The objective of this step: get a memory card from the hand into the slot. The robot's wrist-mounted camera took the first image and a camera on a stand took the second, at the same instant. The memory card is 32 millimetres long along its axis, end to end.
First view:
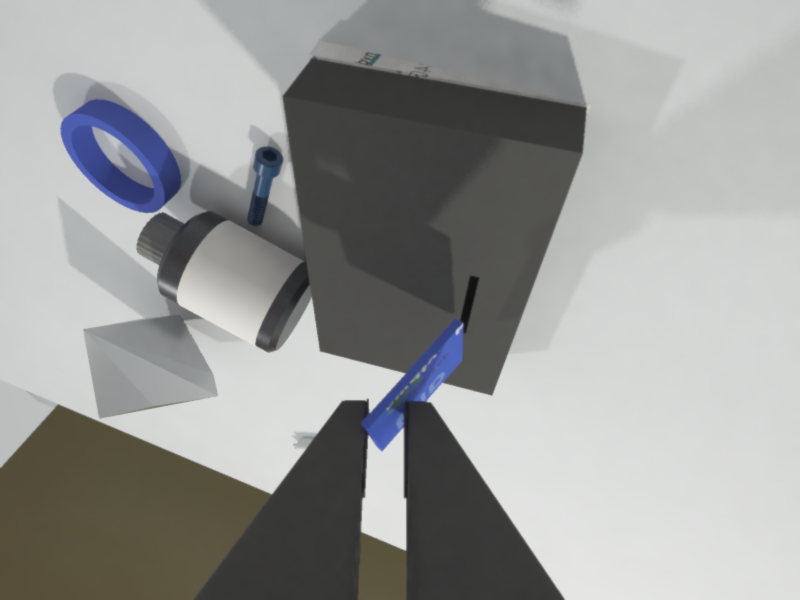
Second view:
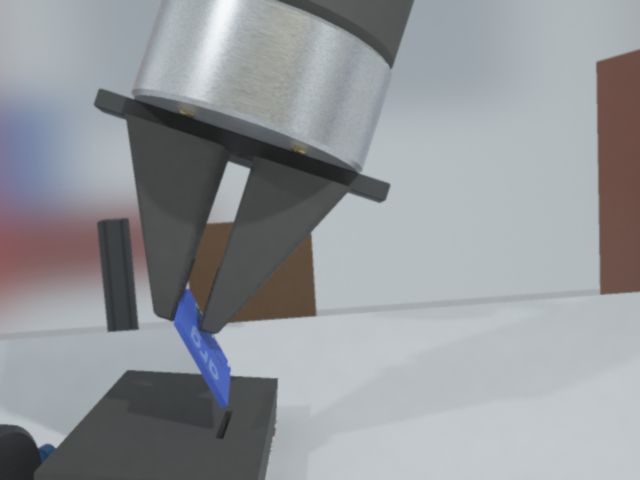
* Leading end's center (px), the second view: (226, 386)
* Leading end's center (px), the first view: (459, 340)
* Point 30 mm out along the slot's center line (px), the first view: (443, 405)
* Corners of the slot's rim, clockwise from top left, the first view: (469, 275), (479, 277), (465, 333), (457, 331)
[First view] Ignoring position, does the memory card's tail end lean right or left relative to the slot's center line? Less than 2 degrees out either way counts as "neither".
Left
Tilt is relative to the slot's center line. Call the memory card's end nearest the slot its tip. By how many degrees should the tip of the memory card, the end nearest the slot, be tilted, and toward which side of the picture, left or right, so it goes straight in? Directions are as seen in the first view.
26° to the left
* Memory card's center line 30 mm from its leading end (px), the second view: (183, 310)
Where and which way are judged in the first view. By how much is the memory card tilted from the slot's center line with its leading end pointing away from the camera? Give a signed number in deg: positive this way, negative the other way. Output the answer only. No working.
-15
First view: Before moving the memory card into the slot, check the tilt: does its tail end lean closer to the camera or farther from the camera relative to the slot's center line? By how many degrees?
Farther, 15 degrees
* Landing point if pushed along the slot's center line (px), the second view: (225, 422)
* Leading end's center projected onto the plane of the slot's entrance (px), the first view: (468, 303)
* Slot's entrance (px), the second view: (224, 424)
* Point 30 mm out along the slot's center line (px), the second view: (228, 333)
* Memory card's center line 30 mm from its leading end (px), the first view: (377, 432)
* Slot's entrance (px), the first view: (467, 306)
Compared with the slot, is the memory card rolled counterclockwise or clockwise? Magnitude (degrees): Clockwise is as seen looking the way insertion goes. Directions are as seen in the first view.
Counterclockwise, 2 degrees
